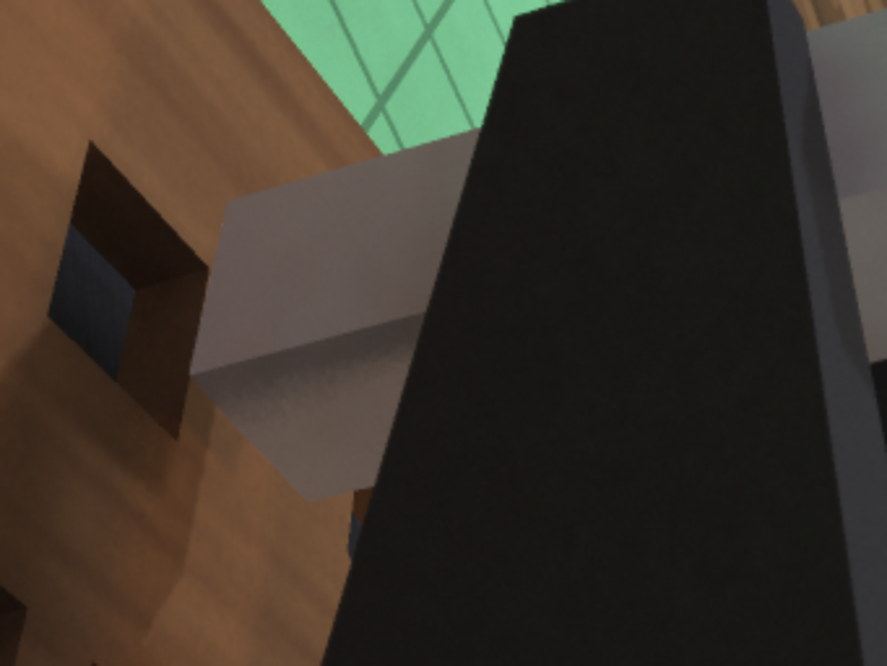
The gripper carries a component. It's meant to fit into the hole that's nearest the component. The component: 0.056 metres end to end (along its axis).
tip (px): (267, 351)
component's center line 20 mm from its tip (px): (591, 263)
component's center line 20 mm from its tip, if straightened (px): (591, 261)
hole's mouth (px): (133, 290)
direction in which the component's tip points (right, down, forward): [-0.92, 0.26, 0.29]
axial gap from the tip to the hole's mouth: 6.1 mm

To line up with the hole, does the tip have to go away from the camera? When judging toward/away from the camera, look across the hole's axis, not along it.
no
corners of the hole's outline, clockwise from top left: (89, 138), (210, 268), (177, 442), (46, 315)

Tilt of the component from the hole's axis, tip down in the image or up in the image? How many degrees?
0°

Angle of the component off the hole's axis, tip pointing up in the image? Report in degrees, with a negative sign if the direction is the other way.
0

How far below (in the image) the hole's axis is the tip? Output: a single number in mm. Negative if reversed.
5.3
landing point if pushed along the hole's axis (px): (173, 377)
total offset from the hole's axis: 5.6 mm
